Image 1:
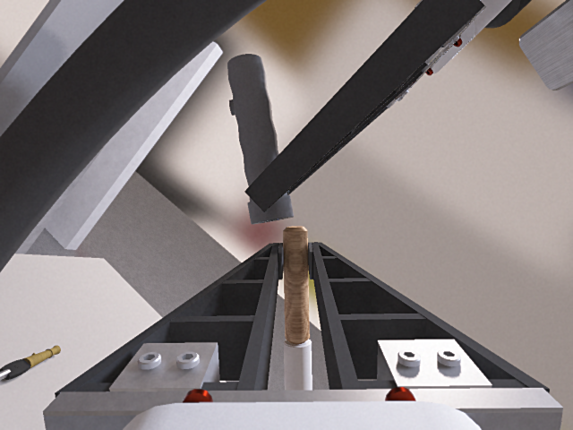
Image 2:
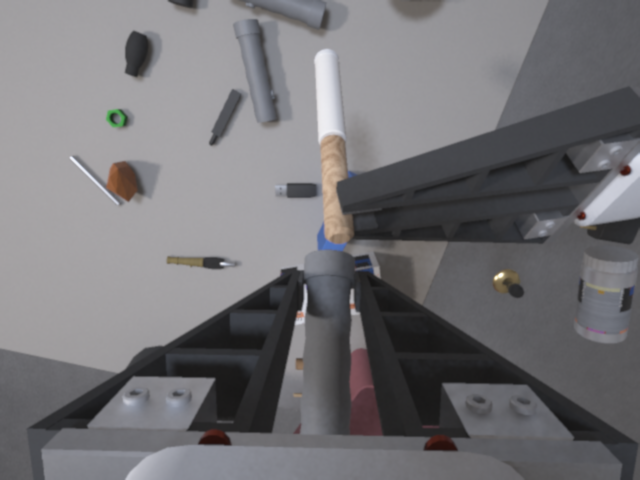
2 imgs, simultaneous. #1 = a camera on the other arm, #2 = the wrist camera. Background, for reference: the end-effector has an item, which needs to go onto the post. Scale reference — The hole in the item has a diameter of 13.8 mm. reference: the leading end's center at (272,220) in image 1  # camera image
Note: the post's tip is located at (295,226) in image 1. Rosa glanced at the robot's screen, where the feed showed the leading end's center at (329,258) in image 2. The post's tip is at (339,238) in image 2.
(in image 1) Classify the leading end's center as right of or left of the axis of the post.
left
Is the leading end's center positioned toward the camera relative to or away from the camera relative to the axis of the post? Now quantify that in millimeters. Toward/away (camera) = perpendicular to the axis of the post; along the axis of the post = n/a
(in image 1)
away, 4.4 mm
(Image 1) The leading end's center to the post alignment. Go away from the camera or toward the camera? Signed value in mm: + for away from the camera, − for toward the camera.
-4.4
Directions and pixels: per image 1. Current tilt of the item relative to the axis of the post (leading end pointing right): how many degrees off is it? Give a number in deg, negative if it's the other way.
8.9
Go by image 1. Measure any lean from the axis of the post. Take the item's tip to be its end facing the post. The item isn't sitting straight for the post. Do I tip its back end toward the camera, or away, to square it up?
Toward
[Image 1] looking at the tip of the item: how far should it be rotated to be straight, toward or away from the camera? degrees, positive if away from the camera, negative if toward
+4.0°
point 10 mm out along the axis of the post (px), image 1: (294,207)
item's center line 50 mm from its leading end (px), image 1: (256,127)
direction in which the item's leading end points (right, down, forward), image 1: [0.17, 0.98, -0.04]
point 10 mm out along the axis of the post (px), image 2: (341,258)
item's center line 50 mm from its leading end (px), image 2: (326,374)
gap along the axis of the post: 3.2 mm
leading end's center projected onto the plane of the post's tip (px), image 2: (329,252)
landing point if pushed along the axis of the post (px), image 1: (272,226)
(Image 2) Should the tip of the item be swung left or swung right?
It should be swung left.
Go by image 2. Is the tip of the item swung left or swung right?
It's swung right.
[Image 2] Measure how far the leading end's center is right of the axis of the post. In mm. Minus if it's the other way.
-5.0
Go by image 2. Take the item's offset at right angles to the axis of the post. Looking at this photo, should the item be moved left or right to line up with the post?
It should be moved right.
